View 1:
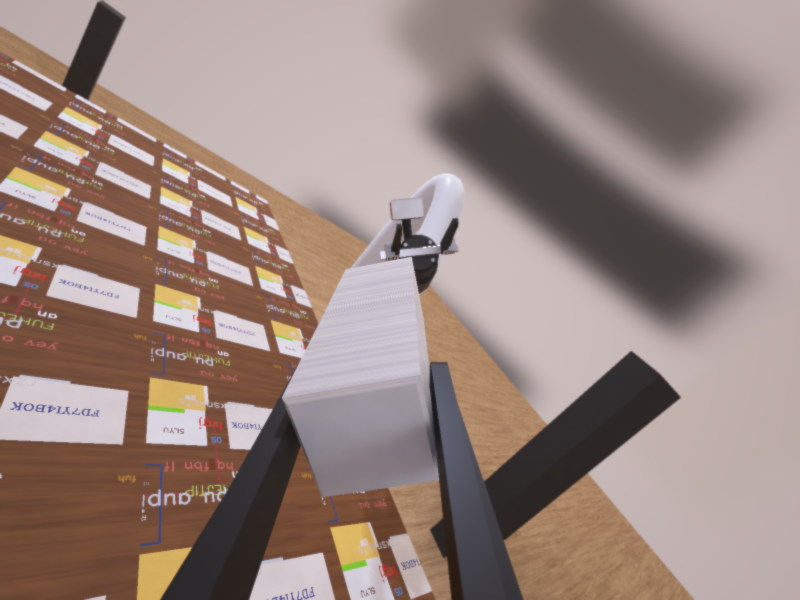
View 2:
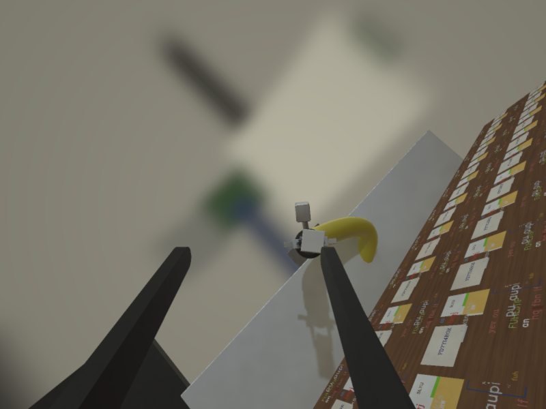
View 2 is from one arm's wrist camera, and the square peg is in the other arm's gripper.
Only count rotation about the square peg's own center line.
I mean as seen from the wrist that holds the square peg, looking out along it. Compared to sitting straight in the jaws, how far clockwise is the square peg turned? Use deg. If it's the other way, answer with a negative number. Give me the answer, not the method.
-11
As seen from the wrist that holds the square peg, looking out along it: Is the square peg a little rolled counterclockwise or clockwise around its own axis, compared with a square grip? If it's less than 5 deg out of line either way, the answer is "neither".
counterclockwise
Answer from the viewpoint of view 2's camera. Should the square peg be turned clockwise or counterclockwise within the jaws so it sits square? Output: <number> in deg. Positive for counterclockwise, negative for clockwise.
11
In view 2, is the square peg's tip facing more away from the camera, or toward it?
toward
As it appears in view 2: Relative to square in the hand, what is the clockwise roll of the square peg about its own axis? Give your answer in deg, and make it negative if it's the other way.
11
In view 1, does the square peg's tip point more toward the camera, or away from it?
away
